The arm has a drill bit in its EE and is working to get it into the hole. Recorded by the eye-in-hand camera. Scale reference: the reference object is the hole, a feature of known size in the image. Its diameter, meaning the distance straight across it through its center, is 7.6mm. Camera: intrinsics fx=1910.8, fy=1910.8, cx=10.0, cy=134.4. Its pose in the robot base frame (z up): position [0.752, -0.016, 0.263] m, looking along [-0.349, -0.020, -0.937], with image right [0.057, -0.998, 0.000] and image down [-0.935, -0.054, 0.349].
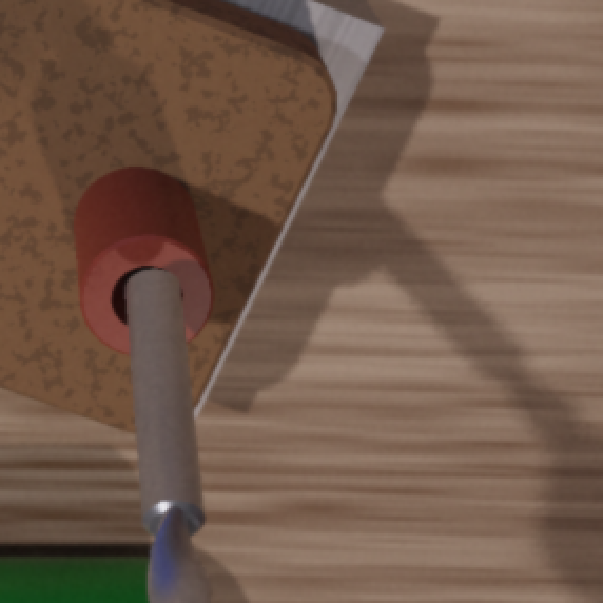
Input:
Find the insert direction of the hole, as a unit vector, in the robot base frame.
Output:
[0.00, 0.00, -1.00]
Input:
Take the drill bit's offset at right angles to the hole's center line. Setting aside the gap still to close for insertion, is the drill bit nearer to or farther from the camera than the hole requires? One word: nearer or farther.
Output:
nearer
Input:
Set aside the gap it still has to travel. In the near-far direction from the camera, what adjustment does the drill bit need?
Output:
Move it farther from the camera.
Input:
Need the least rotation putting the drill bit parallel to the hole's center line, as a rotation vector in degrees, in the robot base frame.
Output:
[-2, 20, 0]
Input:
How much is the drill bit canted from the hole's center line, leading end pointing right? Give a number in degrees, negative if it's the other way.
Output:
3
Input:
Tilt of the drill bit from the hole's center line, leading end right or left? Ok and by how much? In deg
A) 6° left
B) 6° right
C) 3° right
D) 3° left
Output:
C
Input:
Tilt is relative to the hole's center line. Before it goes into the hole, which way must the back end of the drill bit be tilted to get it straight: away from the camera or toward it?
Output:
The back end must be tilted 20° toward the camera.
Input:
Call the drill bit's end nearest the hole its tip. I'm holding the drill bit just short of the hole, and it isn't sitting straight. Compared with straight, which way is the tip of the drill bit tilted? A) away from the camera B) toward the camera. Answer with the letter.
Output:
B
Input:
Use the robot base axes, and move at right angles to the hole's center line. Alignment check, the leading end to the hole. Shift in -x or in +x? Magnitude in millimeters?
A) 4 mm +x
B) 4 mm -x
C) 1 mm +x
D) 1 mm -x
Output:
B
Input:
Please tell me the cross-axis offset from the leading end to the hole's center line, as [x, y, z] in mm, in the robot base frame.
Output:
[-3.8, -0.1, 0.0]
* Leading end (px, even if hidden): (152,284)
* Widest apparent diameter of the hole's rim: 72 px
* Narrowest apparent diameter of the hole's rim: 65 px
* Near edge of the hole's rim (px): (141,266)
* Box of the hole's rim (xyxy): [111, 265, 183, 331]
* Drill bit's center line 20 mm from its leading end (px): (166,436)
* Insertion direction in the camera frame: [0.00, -0.35, 0.94]
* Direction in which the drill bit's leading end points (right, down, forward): [-0.01, -0.65, 0.76]
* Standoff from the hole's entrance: 5 mm
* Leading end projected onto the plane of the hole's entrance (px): (149,265)
